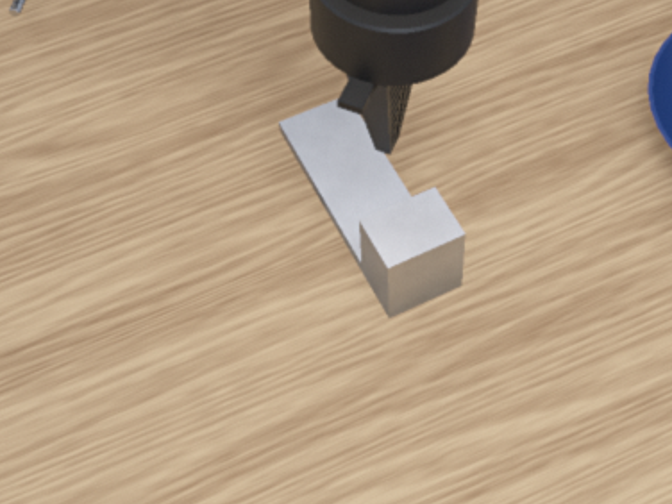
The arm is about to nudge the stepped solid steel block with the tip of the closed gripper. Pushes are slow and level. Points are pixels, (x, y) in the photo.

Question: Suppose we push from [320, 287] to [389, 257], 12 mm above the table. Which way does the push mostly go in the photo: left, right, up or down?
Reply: right

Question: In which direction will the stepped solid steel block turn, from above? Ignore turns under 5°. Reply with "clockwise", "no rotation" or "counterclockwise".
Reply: counterclockwise
